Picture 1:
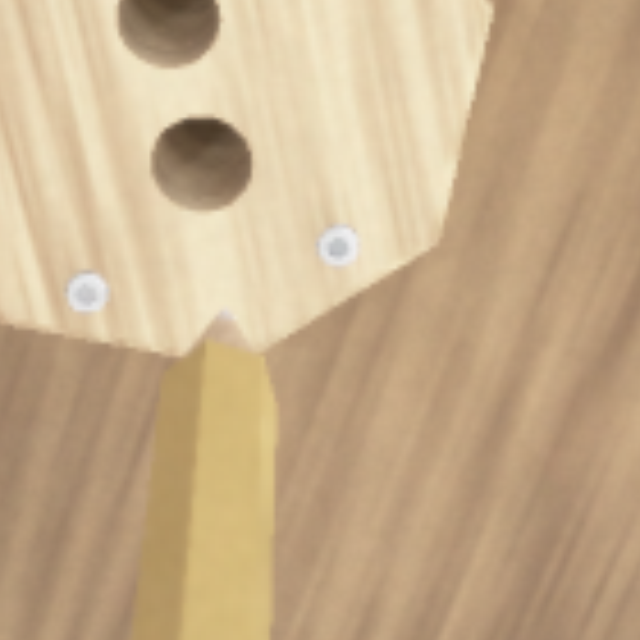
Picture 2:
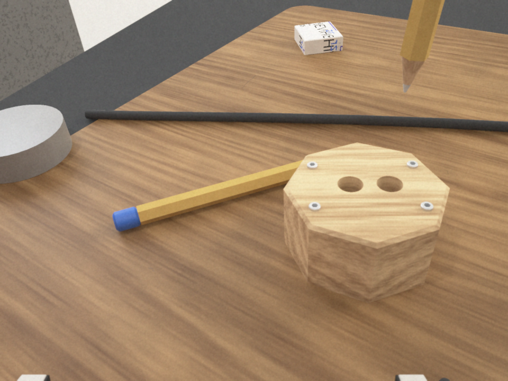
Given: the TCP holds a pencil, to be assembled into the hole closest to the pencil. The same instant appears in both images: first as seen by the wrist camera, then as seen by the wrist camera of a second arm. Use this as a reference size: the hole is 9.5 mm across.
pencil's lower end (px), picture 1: (224, 314)
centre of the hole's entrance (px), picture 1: (201, 164)
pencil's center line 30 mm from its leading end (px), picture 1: (210, 519)
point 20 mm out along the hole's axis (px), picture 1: (190, 241)
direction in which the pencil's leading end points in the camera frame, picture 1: [0.00, -0.42, 0.91]
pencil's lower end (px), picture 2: (404, 91)
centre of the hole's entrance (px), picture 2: (389, 183)
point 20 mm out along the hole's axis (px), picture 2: (397, 138)
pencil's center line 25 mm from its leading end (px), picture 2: (425, 13)
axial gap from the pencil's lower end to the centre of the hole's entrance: 36 mm
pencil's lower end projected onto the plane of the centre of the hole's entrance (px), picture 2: (390, 178)
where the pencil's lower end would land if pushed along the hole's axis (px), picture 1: (238, 165)

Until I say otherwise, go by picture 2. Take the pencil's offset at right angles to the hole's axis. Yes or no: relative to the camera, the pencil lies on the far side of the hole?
Yes

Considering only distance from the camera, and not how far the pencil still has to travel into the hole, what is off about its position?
It is too far from the camera

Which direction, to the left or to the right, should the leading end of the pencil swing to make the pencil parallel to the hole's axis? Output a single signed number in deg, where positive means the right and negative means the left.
5
